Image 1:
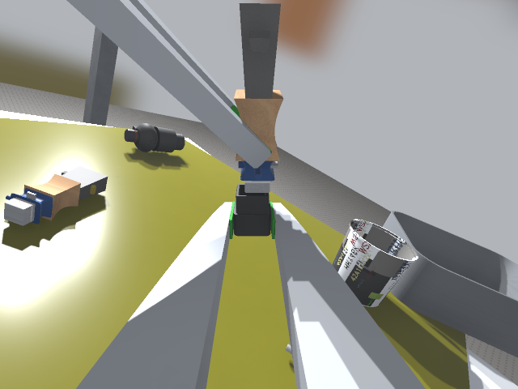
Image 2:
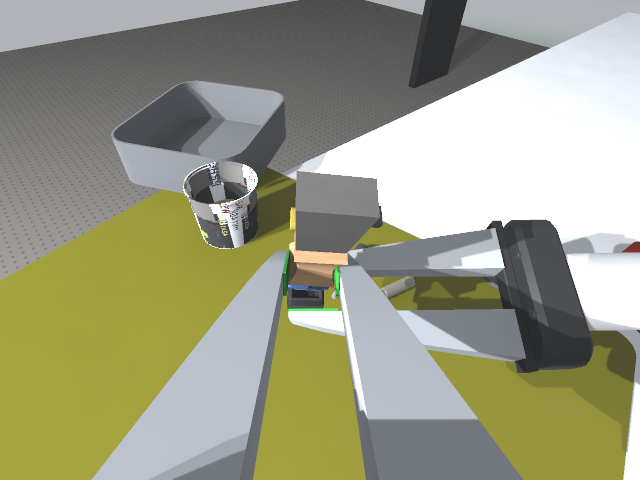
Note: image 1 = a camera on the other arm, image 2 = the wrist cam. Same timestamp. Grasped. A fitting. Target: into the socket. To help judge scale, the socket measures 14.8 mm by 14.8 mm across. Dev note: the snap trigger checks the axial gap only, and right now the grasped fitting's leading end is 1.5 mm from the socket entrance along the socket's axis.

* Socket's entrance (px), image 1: [252, 189]
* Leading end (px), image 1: [257, 187]
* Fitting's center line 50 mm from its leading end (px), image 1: [258, 94]
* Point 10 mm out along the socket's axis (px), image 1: [252, 173]
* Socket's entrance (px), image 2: [306, 284]
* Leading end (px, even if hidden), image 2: [306, 278]
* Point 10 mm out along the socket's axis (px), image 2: [306, 278]
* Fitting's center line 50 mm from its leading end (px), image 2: [321, 239]
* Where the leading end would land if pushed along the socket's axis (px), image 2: [306, 279]
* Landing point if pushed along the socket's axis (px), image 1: [257, 189]

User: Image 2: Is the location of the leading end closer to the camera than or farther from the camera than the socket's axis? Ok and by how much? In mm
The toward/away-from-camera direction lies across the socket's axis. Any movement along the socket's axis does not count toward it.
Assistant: Farther, 2.6 mm

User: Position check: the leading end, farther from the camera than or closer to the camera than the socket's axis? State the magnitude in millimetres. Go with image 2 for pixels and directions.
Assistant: Farther, 2.6 mm

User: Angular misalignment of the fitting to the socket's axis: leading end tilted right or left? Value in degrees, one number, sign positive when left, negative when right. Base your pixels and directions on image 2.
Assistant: 5.5

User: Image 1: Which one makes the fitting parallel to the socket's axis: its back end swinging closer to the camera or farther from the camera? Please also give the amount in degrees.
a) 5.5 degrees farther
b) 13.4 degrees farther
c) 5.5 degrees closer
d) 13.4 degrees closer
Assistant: a
